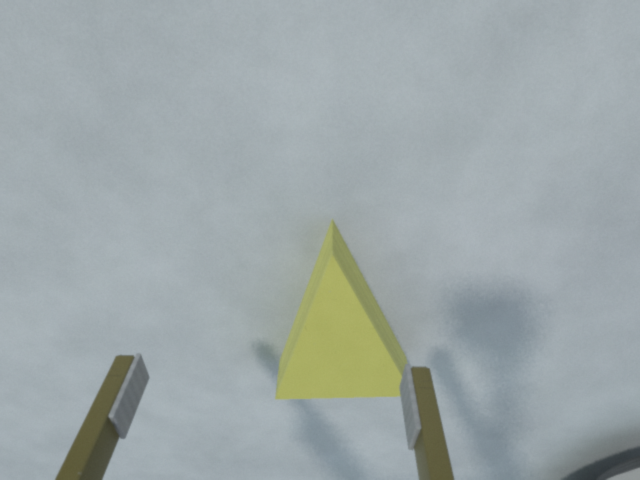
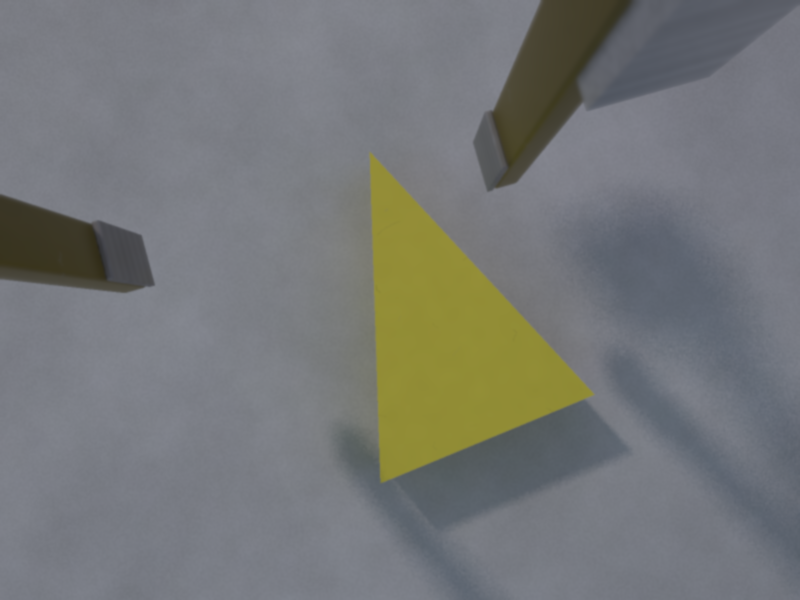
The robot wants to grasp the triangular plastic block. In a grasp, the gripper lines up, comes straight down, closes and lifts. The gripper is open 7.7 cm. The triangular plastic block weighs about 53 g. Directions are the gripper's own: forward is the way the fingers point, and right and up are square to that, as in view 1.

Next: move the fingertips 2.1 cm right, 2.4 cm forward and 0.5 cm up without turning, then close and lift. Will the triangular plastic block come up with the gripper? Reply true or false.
false
